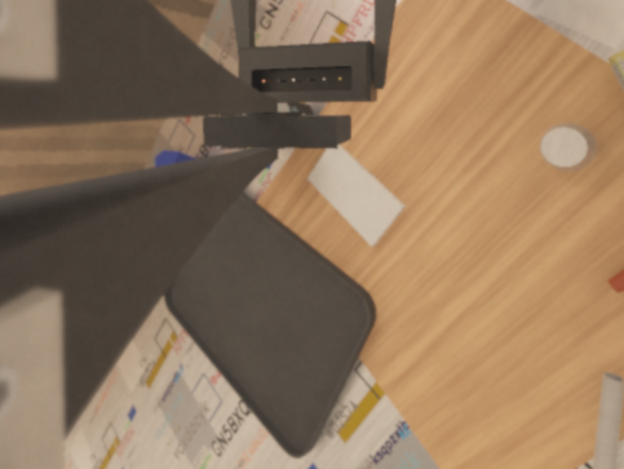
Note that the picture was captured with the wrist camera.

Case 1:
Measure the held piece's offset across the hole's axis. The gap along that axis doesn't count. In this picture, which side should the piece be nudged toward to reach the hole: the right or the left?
It should be nudged toward the left.
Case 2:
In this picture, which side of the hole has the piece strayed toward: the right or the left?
It has strayed toward the right.
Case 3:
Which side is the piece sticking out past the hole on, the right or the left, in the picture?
right
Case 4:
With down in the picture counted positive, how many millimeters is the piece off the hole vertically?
17 mm
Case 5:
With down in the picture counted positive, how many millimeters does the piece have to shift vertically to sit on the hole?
-17 mm
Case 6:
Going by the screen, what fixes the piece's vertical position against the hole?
Bring it higher
